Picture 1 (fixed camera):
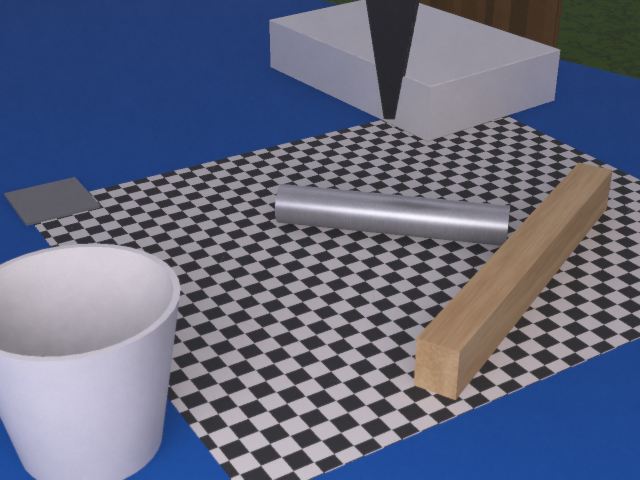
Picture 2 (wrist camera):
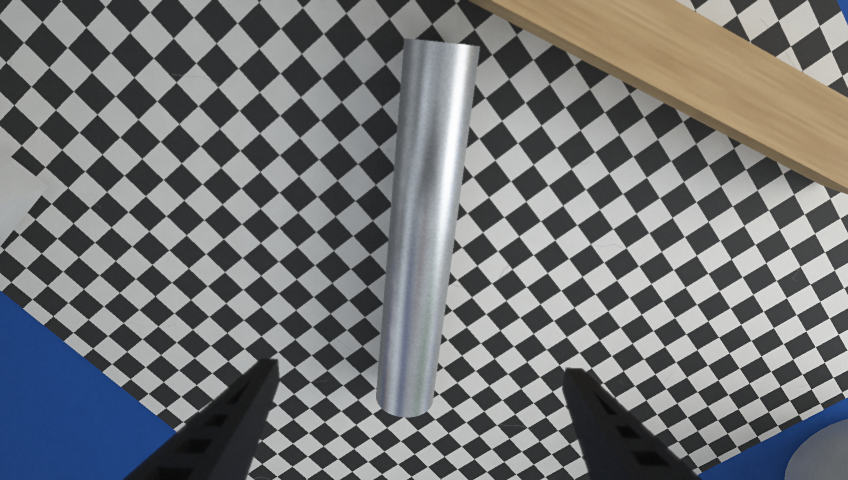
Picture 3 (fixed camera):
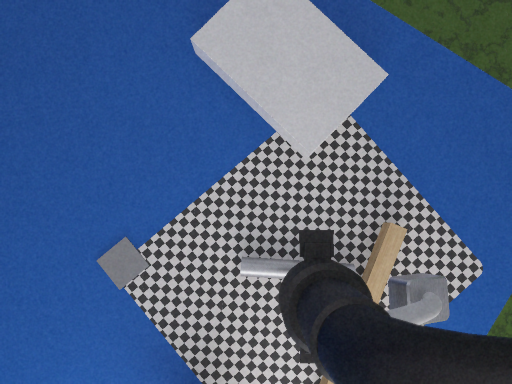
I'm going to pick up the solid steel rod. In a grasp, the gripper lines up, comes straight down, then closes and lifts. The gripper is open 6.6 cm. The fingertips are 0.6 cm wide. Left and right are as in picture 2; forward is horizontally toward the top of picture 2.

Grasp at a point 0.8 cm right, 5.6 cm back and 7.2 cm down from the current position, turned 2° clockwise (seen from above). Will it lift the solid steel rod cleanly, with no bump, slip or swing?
No
